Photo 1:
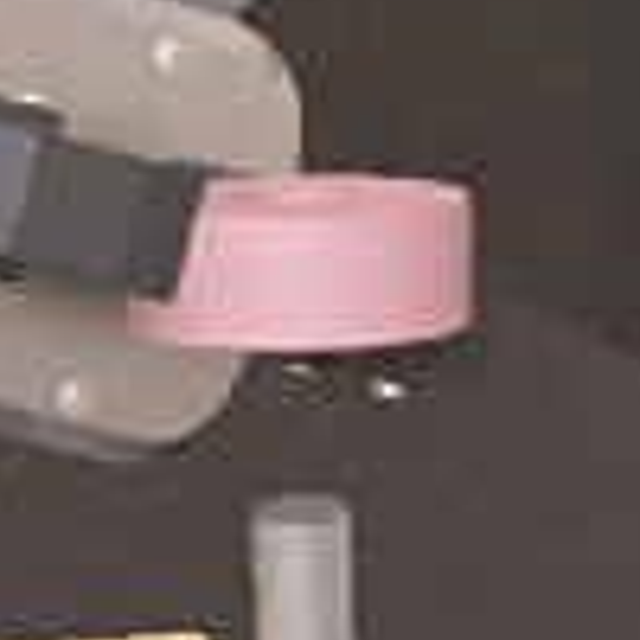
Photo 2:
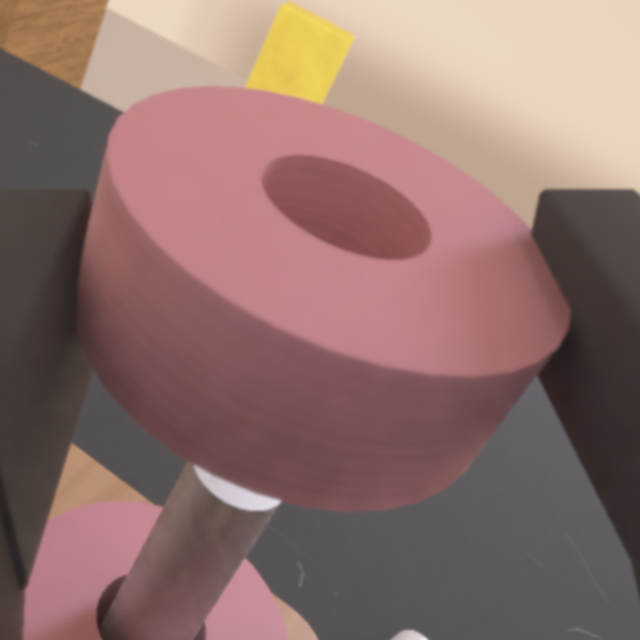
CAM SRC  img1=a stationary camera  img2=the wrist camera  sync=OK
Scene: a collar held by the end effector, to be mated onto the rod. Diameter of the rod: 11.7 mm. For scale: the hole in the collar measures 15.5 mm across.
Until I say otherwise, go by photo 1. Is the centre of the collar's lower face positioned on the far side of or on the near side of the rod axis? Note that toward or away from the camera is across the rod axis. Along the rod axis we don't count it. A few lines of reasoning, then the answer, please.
Photo 1: lower end at (299, 324), rod at (300, 510)
Photo 2: lower end at (287, 335), rod at (240, 470)
Let g be the gap along the axis, d the offset away from photo 1's camera, and s the offset to the right in photo 1
s ≈ 0.8 mm
In photo 1 it looks 22.0 mm out along the axis: 0.95 g + 0.32 d = 22.0
In photo 2 it looks 13.2 mm out along the axis: 0.78 g - 0.6 d + 0.2 s = 13.2
Solving: g = 21.2 mm, d = 5.8 mm
Answer: Far side

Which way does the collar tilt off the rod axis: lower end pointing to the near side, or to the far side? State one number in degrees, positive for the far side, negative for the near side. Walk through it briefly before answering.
If it were straight, the collar would be seen about 73° from end-on
It's seen about 82° from end-on
Its rear end leans 82 - 73 = 9° to the far side, so its lower end points to the near side
Answer: -9

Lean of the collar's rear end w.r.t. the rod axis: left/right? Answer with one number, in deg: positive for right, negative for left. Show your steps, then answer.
Lower end at (299, 324)
10 mm back along its center line: (297, 240)
If it were straight, that would be at (296, 243)
The difference has a component of 1.1 px right
At about 8.46 px/mm, that's 1.1 / 8.46 = 0.1 mm
Its rear end leans asin(0.1 / 10) = 1° that way, so its lower end points left
Answer: 1

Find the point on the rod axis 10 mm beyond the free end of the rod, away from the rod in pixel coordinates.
(297, 430)

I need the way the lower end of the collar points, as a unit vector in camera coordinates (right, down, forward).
[0.01, 0.96, 0.27]

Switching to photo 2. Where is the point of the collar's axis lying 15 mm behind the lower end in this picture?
(346, 205)

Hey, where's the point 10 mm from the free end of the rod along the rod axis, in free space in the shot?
(276, 407)

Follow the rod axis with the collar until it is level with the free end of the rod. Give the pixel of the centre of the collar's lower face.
(204, 484)

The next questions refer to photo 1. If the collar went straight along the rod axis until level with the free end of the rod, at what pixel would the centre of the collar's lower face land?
(306, 495)
